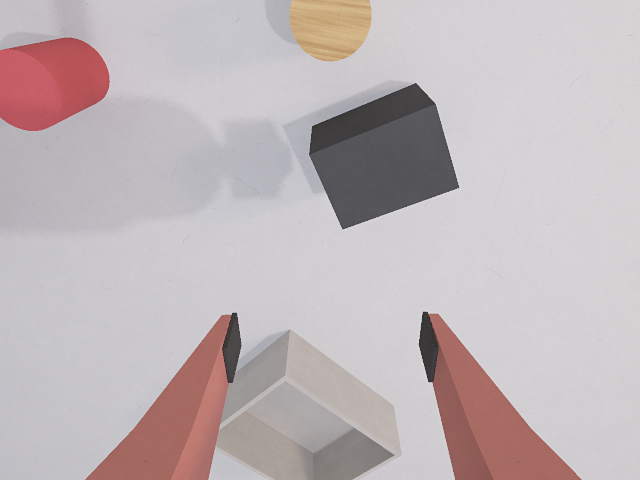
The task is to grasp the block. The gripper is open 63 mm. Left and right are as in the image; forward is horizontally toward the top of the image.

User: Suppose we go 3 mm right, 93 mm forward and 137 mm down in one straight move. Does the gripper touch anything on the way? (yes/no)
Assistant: no
